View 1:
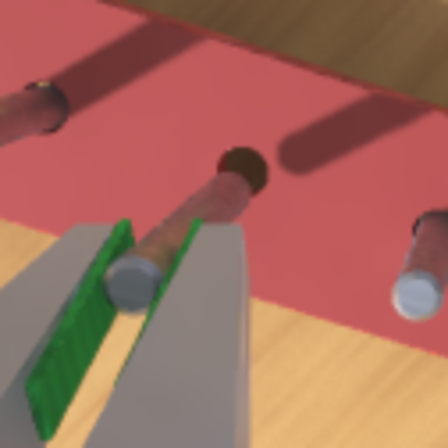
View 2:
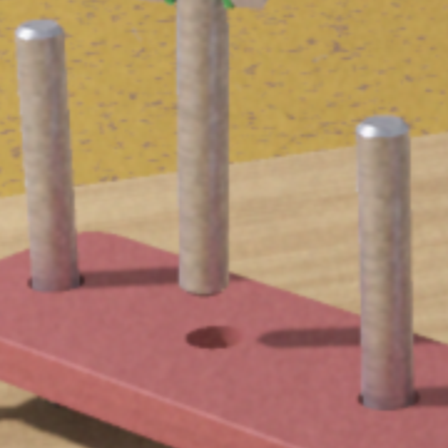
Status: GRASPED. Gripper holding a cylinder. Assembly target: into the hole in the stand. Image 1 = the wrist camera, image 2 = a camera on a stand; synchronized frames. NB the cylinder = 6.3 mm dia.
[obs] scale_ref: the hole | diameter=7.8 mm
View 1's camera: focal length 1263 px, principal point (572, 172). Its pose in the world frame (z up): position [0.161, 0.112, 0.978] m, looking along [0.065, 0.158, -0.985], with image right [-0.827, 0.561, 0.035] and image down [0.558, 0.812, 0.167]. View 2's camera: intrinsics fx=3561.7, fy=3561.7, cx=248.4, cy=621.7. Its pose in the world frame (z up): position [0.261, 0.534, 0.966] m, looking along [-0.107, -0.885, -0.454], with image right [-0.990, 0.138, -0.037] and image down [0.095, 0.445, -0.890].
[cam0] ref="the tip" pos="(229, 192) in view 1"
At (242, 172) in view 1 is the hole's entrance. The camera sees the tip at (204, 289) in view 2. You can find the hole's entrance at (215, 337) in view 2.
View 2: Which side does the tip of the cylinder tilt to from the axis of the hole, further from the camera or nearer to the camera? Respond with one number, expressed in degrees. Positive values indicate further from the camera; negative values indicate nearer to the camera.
+1
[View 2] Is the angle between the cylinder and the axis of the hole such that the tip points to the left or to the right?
Left
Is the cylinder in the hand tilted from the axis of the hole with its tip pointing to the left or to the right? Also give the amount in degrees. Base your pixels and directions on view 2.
Left, 2°
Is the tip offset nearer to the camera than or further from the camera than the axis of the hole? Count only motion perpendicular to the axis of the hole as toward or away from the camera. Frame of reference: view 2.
Nearer
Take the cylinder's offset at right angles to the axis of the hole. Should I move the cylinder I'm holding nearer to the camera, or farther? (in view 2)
I should move it farther.
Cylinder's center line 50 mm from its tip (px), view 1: (138, 282)
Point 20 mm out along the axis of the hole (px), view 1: (209, 197)
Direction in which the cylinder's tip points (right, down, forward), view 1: [-0.08, -0.17, 0.98]
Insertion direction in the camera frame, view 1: [-0.04, -0.17, 0.99]
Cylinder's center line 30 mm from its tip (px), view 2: (202, 63)
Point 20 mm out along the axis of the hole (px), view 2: (208, 189)
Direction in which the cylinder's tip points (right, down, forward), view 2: [0.00, 0.88, 0.47]
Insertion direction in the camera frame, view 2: [0.04, 0.89, 0.45]
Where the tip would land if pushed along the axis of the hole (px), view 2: (206, 341)
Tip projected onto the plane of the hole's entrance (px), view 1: (240, 183)
